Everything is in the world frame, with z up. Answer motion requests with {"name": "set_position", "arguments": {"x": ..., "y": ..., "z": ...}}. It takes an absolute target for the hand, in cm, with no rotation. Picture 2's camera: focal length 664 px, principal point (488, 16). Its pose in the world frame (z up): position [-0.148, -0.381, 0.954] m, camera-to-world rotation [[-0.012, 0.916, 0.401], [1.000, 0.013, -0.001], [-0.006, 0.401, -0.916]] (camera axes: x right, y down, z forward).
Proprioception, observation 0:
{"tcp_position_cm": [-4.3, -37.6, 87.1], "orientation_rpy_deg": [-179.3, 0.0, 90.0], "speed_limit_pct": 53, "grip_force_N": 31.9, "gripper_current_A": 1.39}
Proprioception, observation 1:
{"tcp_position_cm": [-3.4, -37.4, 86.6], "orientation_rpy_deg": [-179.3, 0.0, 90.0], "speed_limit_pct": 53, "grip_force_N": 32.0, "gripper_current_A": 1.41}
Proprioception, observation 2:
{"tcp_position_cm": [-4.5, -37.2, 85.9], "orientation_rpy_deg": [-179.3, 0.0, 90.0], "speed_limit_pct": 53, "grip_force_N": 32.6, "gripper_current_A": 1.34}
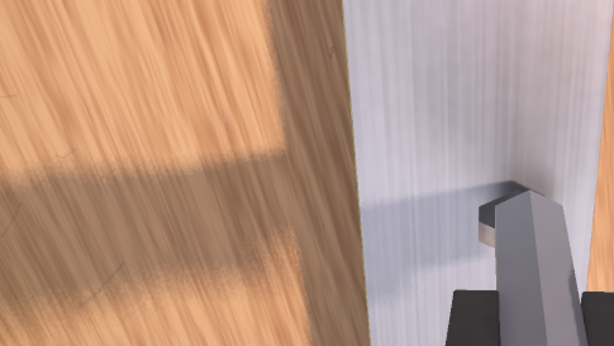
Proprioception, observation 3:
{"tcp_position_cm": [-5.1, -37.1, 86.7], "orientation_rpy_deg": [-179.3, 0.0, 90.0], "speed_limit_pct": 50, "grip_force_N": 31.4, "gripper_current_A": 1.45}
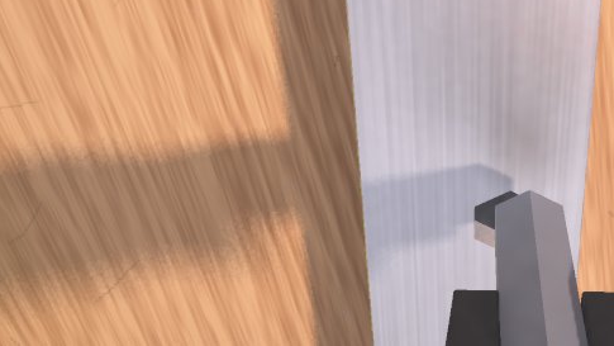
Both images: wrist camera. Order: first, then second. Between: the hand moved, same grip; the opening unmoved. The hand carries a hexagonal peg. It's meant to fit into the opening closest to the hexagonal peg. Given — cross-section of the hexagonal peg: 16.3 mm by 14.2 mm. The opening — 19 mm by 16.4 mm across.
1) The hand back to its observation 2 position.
{"name": "set_position", "arguments": {"x": -4.5, "y": -37.2, "z": 85.9}}

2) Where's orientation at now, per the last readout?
[-179.3, 0.0, 90.0]

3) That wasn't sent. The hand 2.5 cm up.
{"name": "set_position", "arguments": {"x": -5.1, "y": -37.1, "z": 89.2}}
